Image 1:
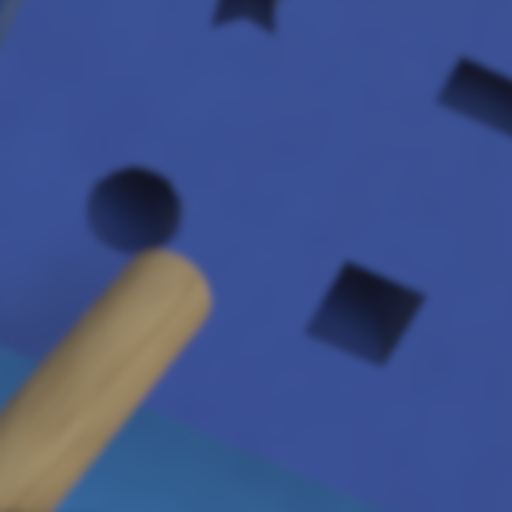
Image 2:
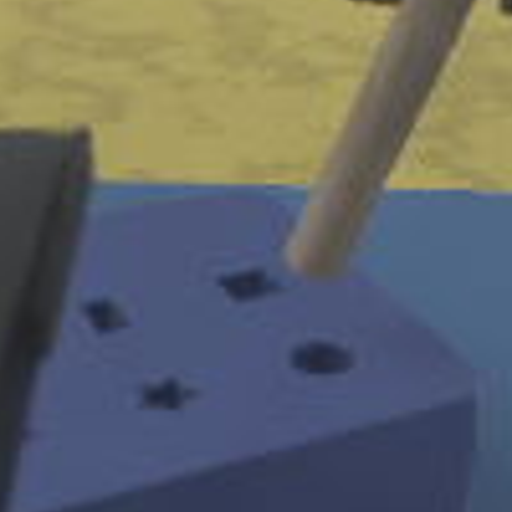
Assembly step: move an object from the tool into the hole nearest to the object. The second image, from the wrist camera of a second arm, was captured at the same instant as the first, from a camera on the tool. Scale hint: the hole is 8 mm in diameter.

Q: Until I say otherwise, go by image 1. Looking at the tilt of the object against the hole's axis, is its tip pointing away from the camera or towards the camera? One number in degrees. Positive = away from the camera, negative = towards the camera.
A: -6
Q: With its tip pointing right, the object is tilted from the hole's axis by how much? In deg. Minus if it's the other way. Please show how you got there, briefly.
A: Tip at (165, 293)
20 mm back along its center line: (59, 420)
If it were straight, that would be at (156, 413)
The difference has a component of 96.8 px left
At about 13.56 px/mm, that's 96.8 / 13.56 = 7.1 mm
Its tail end leans asin(7.1 / 20) = 21° that way, so its tip points right
Answer: +21
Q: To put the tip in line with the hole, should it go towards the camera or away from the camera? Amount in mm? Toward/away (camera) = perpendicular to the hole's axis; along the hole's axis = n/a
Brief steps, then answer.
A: Image 1: tip at (165, 293), hole at (133, 212)
Image 2: tip at (313, 261), hole at (322, 357)
Let g be the gap along the axis, d the offset away from image 1's camera, and s the offset to the right in image 1
s ≈ 3.2 mm
In image 1 it looks 6.1 mm out along the axis: 0.41 g + 0.91 d - 0.02 s = 6.1
In image 2 it looks 11.9 mm out along the axis: 0.86 g + 0.39 d + 0.33 s = 11.9
Solving: g = 12.0 mm, d = 1.4 mm
Answer: Towards, 1.4 mm
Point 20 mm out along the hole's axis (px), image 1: (122, 319)
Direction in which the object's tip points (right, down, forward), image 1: [0.48, -0.56, 0.67]
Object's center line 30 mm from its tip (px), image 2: (407, 64)
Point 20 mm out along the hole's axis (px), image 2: (327, 214)
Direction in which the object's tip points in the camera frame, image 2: [-0.36, 0.77, 0.52]
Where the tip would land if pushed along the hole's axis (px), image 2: (310, 344)
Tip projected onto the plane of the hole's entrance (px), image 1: (170, 231)
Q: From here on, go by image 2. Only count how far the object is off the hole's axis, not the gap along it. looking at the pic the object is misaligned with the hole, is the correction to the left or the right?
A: to the right
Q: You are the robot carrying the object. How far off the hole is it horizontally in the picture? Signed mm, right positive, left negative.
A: -1.5 mm
